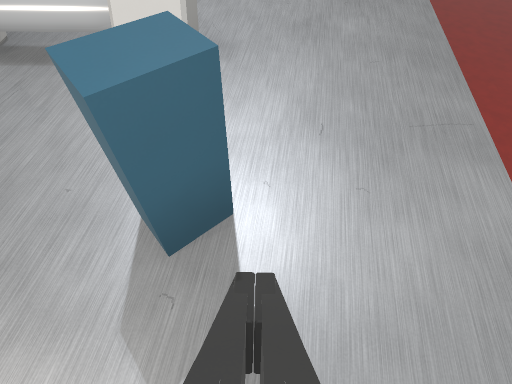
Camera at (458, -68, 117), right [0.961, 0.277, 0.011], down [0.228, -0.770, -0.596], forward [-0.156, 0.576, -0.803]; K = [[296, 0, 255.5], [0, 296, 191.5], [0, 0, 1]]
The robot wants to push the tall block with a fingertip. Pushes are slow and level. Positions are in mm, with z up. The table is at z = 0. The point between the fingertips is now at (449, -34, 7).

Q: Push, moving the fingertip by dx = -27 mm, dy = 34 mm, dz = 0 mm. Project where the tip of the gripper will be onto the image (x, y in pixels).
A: (217, 204)

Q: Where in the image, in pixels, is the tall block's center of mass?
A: (168, 156)

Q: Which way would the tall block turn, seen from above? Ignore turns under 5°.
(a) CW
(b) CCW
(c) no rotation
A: b

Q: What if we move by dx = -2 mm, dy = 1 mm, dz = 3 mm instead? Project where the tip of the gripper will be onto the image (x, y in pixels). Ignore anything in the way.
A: (249, 287)
